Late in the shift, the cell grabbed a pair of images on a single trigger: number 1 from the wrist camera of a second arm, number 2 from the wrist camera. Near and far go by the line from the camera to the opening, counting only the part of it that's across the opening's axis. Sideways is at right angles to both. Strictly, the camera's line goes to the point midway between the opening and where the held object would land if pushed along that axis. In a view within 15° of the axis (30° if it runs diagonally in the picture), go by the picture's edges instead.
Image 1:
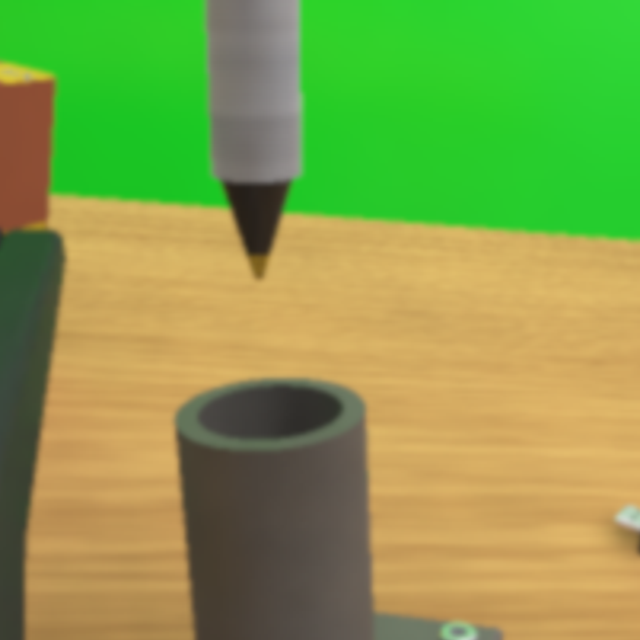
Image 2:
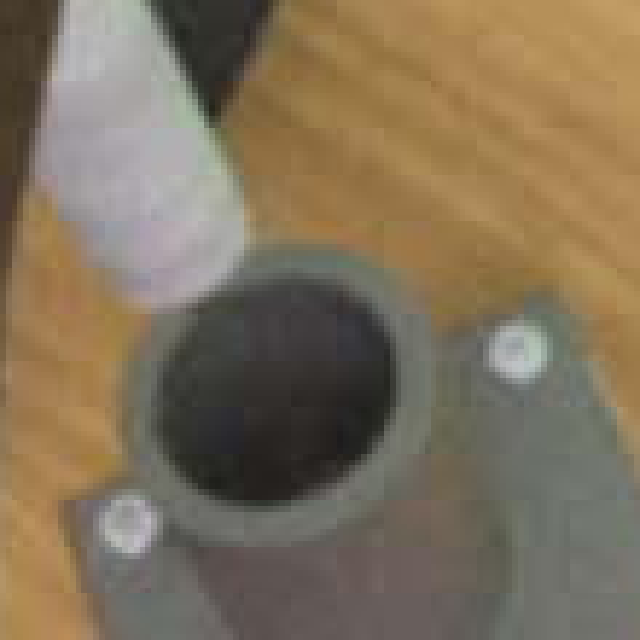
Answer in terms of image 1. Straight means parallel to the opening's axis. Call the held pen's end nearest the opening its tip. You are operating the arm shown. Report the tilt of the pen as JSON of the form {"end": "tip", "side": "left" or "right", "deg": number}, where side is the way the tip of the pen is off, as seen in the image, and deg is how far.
{"end": "tip", "side": "left", "deg": 2}
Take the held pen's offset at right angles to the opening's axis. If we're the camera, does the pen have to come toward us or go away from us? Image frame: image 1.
away from us
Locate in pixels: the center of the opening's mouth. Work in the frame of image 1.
x=270, y=410
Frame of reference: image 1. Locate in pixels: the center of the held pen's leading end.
x=259, y=278
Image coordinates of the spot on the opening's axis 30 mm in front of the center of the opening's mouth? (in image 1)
x=254, y=164
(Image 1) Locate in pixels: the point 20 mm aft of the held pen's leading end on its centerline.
x=254, y=104
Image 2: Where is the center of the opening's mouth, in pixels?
x=277, y=389
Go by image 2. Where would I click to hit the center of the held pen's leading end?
x=208, y=305
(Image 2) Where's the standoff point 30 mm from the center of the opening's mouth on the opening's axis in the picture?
x=185, y=210
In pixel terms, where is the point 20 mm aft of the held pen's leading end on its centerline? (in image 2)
x=141, y=185
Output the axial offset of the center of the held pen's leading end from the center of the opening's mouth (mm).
17.0 mm
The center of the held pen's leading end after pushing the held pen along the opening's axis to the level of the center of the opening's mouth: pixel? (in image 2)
x=258, y=400
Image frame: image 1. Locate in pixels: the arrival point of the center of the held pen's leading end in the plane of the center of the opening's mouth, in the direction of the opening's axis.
x=268, y=415
